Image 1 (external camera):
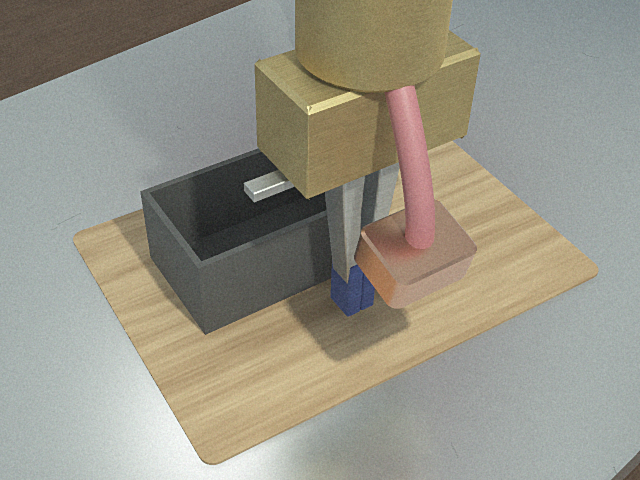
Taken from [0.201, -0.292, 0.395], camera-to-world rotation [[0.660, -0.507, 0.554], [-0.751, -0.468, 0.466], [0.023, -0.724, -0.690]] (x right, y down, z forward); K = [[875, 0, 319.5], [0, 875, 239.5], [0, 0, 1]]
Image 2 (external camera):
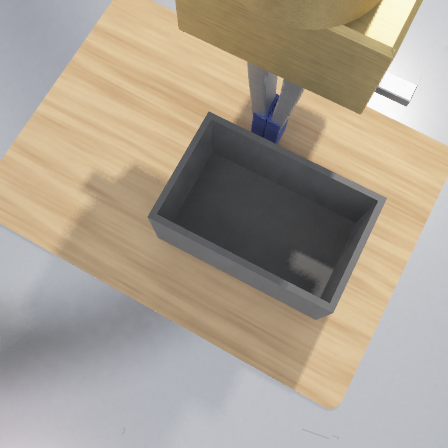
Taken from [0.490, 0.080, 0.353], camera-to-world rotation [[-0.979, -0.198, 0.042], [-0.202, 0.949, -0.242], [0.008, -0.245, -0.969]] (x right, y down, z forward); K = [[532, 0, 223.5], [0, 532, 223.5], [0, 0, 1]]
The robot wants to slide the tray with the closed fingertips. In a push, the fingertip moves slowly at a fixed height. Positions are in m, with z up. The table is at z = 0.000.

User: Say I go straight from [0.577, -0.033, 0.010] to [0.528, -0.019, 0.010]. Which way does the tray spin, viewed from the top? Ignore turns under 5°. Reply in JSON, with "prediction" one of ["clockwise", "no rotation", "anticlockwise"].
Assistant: {"prediction": "no rotation"}
